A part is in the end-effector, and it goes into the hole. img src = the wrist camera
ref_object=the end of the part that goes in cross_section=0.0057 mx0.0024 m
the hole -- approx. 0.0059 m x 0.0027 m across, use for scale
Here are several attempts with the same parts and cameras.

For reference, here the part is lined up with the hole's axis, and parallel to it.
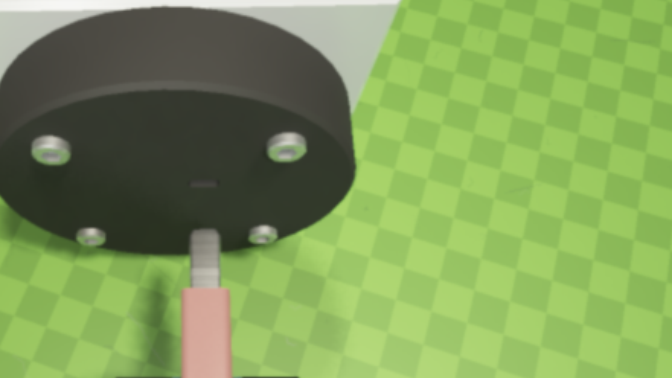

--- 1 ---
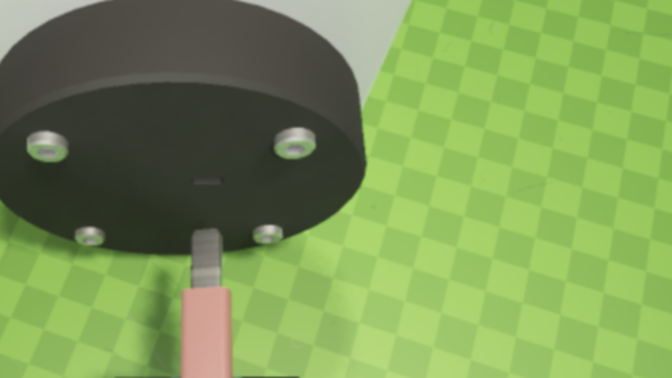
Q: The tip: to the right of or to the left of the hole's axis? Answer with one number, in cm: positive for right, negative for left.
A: -0.03
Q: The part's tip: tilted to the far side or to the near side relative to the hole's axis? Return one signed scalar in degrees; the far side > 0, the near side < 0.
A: 0
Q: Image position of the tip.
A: (206, 231)
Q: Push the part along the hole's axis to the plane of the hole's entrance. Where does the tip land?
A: (206, 191)
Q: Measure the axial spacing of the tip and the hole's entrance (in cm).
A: 0.82

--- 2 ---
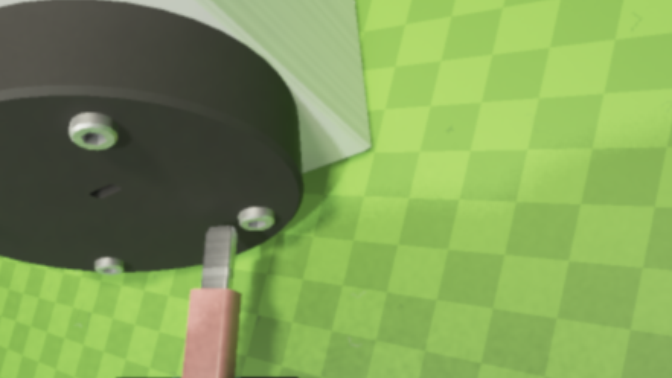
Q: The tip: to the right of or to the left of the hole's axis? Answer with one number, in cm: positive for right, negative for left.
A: 2.03
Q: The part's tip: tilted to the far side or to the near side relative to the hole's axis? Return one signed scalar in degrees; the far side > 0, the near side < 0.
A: -7
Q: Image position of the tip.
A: (222, 228)
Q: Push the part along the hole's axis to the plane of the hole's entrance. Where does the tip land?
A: (221, 213)
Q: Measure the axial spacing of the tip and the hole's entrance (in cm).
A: 0.29
